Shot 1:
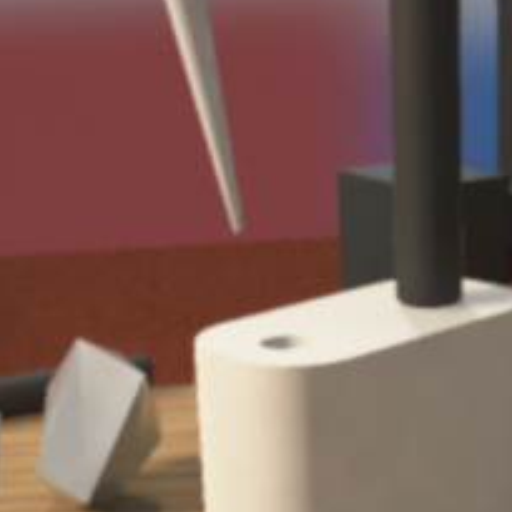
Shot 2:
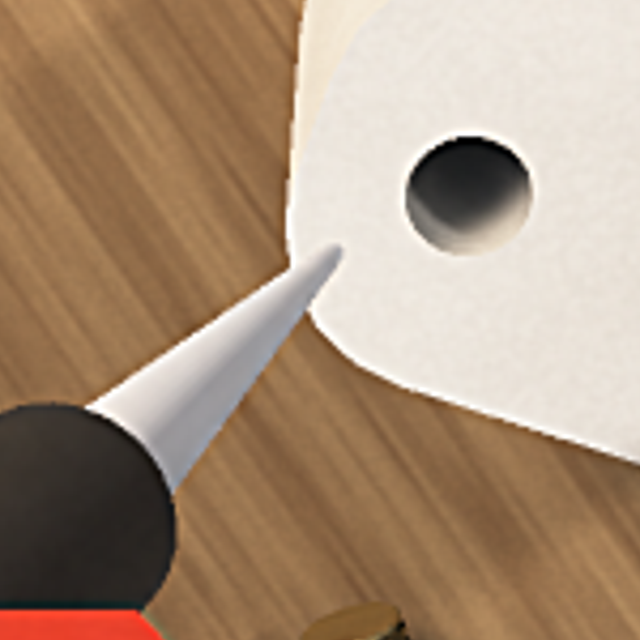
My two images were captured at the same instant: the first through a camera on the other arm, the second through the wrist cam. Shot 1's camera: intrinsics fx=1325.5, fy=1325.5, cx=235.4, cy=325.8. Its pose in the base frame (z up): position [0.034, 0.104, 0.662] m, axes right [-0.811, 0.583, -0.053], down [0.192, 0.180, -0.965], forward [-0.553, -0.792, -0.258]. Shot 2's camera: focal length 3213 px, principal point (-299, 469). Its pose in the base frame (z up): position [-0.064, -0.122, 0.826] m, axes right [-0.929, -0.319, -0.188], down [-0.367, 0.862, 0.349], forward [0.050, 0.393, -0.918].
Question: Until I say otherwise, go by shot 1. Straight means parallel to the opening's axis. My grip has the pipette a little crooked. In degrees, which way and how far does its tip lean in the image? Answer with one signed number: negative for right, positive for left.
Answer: -9.1°
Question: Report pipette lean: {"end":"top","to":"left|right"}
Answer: {"end":"top","to":"left"}
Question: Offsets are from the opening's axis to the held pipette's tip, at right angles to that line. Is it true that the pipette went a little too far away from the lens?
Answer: No
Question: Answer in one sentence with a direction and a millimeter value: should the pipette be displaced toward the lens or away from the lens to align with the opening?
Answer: It should be displaced 6.8 mm away from the lens.
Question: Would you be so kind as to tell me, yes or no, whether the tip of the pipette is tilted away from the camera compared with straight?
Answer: Yes
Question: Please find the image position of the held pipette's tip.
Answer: (239, 229)
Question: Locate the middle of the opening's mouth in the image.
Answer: (285, 342)
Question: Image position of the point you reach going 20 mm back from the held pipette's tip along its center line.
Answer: (211, 109)
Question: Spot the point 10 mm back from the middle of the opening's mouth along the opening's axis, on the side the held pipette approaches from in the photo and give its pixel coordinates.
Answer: (282, 284)
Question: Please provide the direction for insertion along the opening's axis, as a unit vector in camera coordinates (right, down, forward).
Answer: [0.05, 0.96, 0.26]
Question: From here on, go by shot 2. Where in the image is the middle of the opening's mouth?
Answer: (468, 196)
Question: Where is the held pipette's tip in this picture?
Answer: (332, 253)
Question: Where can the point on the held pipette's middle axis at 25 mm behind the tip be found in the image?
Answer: (225, 358)
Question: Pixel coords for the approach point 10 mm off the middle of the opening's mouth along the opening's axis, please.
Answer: (473, 236)
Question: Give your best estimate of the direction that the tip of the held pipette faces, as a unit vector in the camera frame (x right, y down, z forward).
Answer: [0.42, -0.30, 0.86]
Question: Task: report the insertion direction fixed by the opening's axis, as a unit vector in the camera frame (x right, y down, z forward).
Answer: [0.19, -0.35, 0.92]
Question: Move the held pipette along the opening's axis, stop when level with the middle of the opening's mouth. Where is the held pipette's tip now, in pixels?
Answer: (334, 168)
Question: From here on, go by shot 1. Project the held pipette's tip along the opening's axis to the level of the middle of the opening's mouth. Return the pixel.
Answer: (245, 355)
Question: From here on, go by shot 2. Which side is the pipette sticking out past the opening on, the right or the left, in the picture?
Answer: left
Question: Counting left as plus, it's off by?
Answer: 9.1 mm
